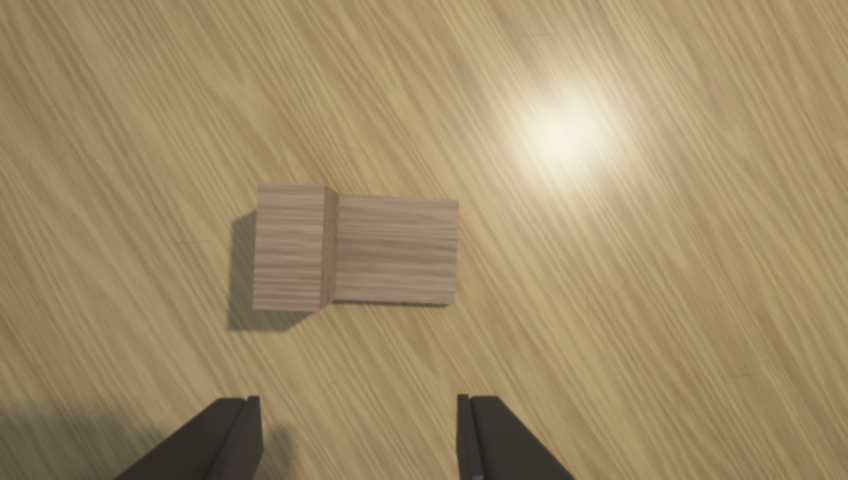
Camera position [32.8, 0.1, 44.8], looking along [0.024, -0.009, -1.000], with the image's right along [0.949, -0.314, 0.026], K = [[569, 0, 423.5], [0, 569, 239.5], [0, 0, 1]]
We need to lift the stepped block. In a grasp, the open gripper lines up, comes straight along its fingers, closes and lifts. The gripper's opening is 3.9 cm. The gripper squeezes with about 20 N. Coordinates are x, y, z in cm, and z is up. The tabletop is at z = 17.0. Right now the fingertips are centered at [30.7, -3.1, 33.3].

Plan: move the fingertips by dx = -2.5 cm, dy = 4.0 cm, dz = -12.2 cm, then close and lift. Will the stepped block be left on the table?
No

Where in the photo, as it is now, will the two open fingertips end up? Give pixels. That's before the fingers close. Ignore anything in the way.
[251, 256] and [345, 256]

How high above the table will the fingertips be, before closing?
4.0 cm

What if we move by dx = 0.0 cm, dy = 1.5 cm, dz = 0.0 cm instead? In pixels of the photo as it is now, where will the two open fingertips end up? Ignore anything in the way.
[239, 353] and [433, 352]

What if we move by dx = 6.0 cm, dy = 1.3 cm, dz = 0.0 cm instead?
[525, 268] and [714, 268]

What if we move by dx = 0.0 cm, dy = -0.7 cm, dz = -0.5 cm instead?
[280, 448] and [465, 446]

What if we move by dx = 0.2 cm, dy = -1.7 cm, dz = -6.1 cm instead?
[336, 409] and [462, 408]
